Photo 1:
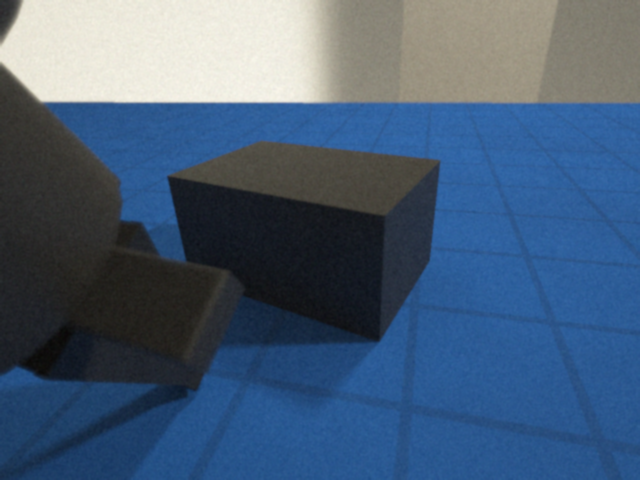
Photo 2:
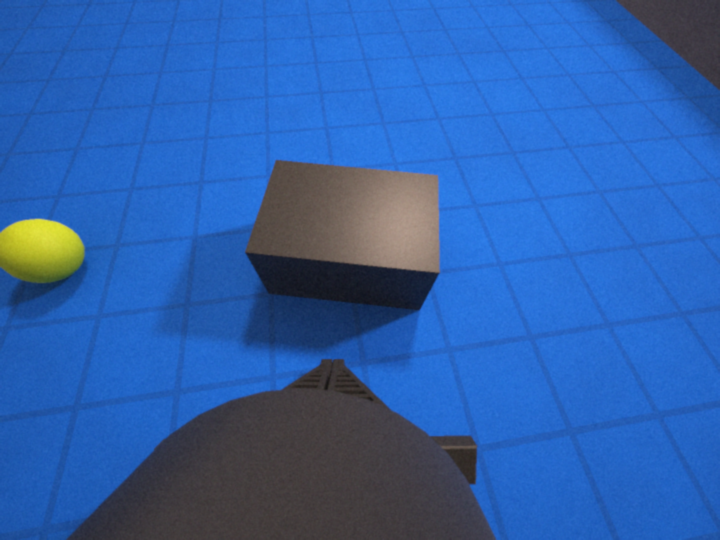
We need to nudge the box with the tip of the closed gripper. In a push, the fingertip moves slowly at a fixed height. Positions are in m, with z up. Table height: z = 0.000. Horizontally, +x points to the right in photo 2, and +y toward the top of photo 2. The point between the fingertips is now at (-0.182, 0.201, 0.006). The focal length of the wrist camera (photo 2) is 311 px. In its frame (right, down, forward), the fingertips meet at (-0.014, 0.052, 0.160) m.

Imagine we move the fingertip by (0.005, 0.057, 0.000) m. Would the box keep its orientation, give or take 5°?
Yes.

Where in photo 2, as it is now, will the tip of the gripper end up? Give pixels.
(345, 273)

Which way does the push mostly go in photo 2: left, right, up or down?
up

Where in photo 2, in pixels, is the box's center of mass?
(349, 237)

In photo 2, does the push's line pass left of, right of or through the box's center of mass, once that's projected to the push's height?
Through it

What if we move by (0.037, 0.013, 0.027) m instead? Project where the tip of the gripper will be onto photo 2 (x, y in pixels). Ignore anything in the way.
(412, 331)

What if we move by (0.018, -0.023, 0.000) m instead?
(367, 421)

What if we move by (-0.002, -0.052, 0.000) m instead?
(323, 494)

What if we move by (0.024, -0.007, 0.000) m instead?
(379, 385)
